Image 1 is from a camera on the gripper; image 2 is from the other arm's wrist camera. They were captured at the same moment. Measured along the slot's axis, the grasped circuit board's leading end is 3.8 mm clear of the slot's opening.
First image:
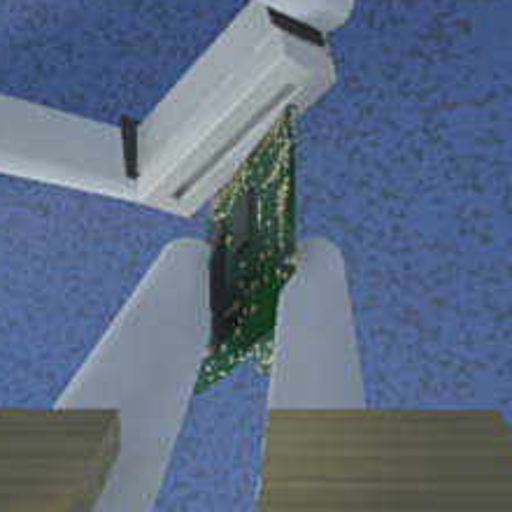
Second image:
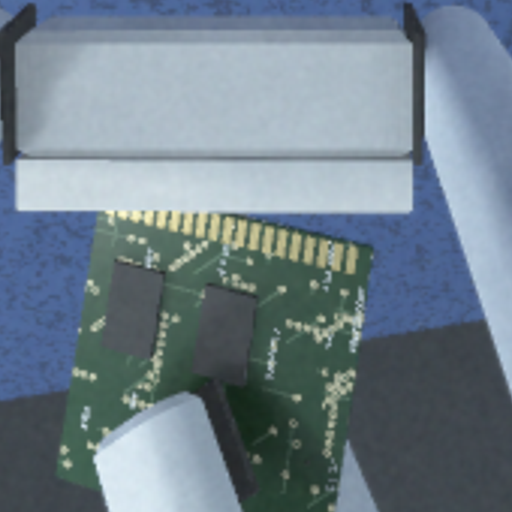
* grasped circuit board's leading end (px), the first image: (248, 159)
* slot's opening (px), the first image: (230, 146)
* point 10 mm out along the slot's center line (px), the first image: (235, 184)
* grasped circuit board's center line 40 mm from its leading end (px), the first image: (237, 348)
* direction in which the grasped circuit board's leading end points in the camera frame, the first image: [0.01, -0.80, 0.59]
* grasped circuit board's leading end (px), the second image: (234, 213)
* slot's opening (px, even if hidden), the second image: (218, 194)
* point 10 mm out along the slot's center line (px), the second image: (218, 264)
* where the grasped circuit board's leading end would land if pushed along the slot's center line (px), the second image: (233, 187)
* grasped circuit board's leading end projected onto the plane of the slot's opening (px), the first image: (246, 145)
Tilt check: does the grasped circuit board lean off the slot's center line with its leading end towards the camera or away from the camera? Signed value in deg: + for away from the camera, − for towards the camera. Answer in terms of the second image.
4
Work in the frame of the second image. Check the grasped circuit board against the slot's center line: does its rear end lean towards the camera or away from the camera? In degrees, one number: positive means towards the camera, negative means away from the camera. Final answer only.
4
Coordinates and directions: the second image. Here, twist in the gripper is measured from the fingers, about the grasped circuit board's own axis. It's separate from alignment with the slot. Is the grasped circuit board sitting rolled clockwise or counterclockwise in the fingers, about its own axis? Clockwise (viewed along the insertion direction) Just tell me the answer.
clockwise
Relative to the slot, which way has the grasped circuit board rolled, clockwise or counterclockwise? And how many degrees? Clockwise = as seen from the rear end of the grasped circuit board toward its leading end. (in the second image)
counterclockwise, 13 degrees
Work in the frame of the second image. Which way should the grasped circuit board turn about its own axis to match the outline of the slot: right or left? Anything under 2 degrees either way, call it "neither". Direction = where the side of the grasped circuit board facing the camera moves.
right
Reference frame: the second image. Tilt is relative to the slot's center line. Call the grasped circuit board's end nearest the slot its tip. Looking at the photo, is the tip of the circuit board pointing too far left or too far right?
It's pointing too far right.
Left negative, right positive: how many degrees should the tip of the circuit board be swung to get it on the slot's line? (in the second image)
-9°
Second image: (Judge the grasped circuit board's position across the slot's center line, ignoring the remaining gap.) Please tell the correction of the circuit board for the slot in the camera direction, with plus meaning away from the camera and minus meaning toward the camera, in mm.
-2.4 mm
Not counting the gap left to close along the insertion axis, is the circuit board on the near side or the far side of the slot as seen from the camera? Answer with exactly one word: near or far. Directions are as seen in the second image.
far
